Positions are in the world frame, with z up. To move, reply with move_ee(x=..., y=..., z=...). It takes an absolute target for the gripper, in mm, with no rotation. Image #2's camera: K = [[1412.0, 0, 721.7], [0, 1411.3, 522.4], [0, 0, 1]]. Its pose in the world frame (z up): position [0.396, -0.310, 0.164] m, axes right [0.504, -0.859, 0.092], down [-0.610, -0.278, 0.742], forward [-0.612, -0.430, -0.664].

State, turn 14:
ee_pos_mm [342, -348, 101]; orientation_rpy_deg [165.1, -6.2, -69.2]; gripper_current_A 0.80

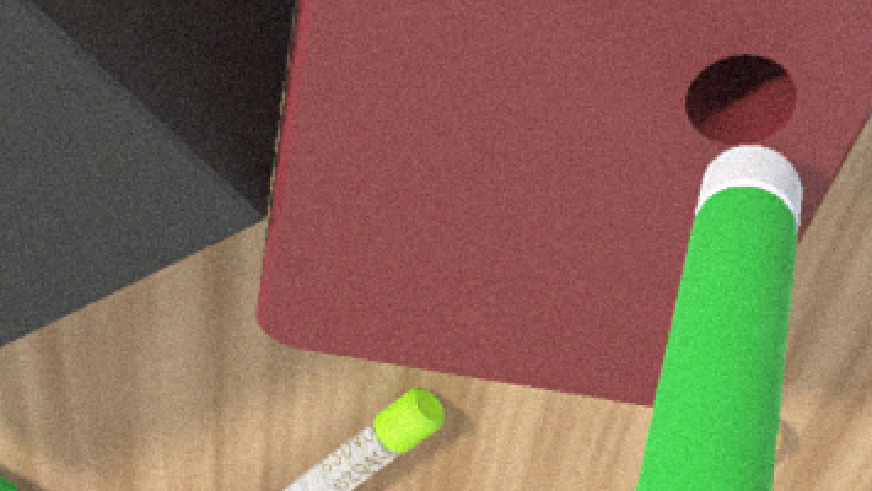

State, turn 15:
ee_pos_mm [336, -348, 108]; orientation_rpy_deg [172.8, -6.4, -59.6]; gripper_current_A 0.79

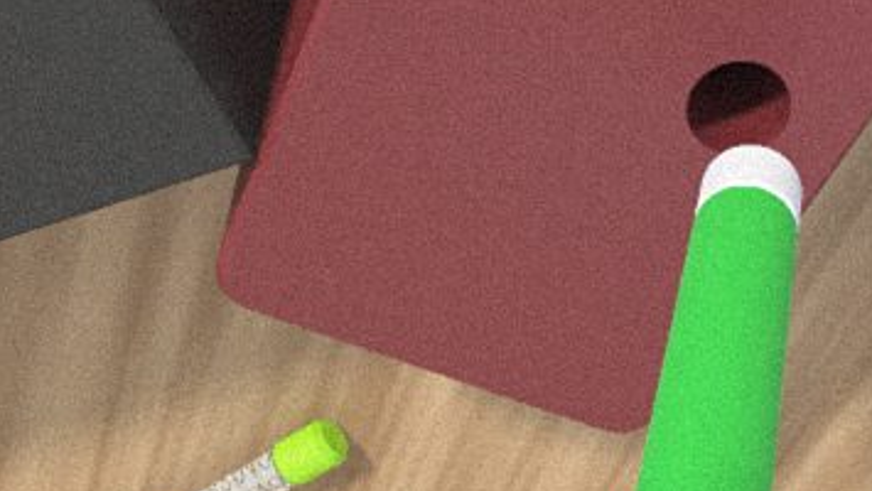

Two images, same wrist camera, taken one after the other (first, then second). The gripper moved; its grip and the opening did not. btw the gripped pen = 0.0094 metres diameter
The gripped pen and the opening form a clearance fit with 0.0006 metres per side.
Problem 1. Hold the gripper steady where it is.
move_ee(x=336, y=-348, z=108)

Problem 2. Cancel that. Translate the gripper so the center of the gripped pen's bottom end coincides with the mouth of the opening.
move_ee(x=336, y=-348, z=95)

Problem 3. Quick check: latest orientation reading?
[172.8, -6.4, -59.6]
